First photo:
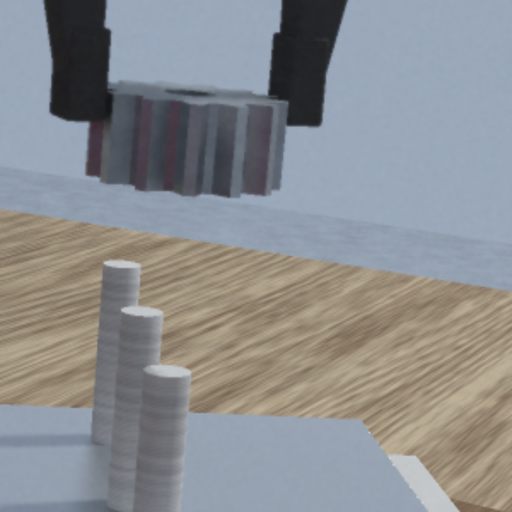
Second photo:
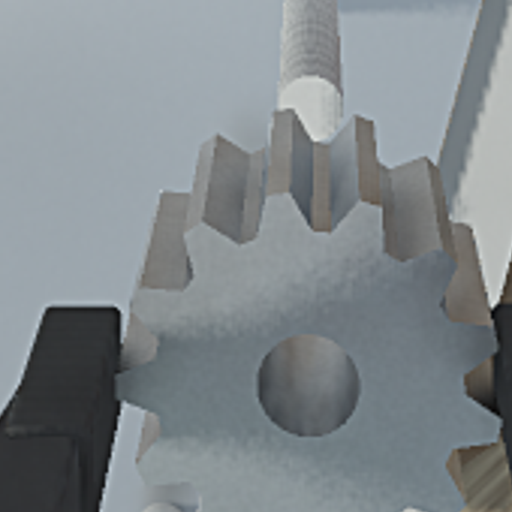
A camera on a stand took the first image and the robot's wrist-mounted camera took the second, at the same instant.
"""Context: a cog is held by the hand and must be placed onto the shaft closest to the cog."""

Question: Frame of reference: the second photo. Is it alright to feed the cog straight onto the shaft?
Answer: Yes. It's lined up and straight, so push it straight on.
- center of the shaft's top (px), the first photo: [167, 370]
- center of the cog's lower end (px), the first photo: [182, 180]
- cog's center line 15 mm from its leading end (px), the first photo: [189, 104]
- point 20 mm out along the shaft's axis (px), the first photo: [175, 273]
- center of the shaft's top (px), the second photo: [310, 109]
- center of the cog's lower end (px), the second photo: [309, 276]
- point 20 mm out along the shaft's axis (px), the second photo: [310, 184]
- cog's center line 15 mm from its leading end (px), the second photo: [308, 369]
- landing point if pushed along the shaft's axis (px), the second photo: [309, 110]
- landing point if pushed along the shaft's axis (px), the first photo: [167, 370]
